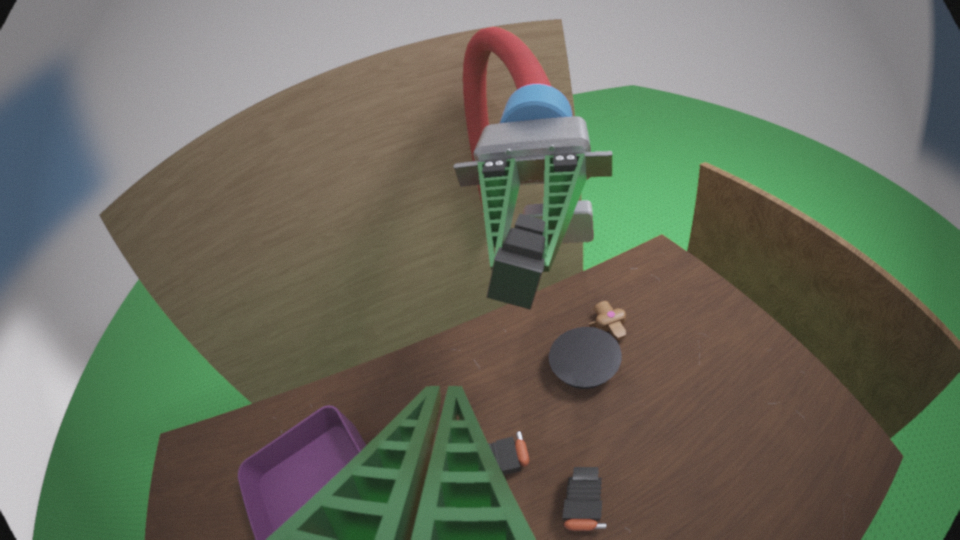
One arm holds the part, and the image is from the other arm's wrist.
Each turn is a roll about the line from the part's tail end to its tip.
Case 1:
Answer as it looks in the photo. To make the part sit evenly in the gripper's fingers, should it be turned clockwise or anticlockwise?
anticlockwise
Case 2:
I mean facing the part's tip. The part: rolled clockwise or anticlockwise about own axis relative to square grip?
clockwise
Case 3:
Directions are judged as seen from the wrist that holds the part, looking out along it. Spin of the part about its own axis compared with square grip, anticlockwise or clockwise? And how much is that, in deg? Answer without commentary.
anticlockwise, 19°
